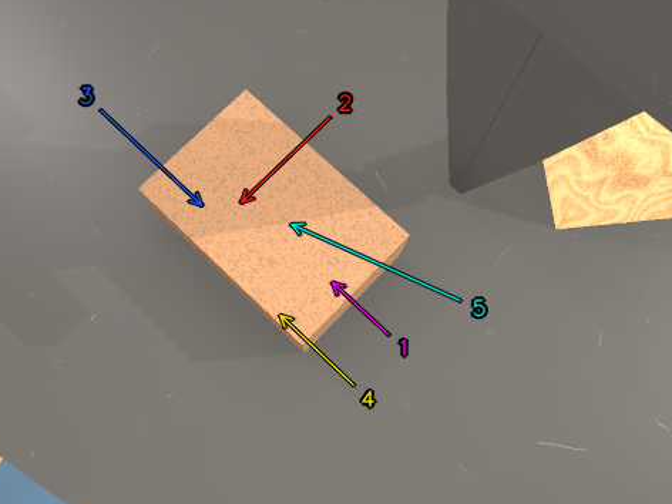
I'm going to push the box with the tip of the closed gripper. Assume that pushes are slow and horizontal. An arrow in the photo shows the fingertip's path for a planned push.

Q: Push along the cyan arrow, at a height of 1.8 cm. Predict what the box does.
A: It slides along with almost no turn.
